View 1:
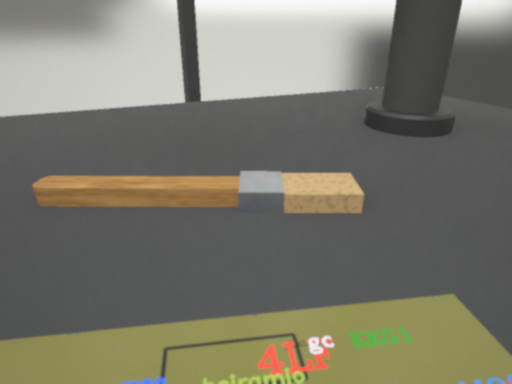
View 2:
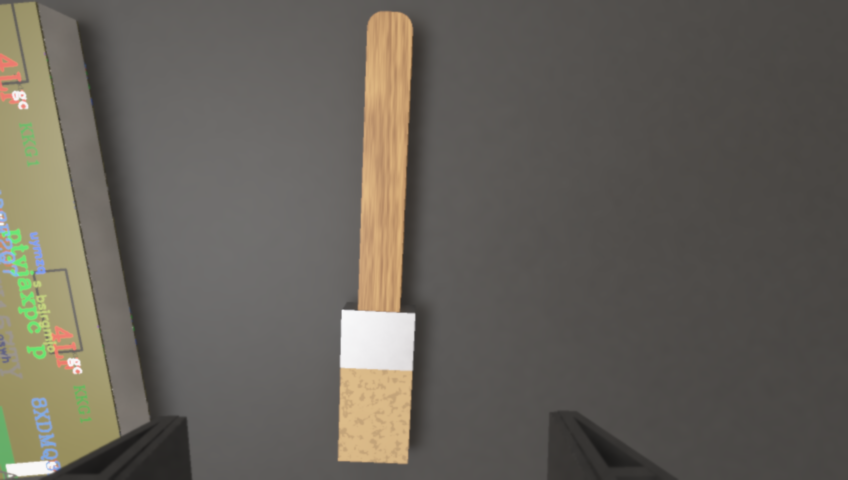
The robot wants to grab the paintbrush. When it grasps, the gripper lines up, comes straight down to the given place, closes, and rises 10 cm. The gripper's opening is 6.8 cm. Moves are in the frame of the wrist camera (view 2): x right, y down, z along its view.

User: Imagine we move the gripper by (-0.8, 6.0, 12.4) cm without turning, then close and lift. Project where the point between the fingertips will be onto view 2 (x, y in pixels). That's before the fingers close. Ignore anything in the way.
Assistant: (385, 455)

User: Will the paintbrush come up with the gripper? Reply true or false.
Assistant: true

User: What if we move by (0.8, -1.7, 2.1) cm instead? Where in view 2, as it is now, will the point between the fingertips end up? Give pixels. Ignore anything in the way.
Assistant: (415, 338)

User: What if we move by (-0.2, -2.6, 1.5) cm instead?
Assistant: (368, 307)

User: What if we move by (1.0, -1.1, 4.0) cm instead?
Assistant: (422, 345)
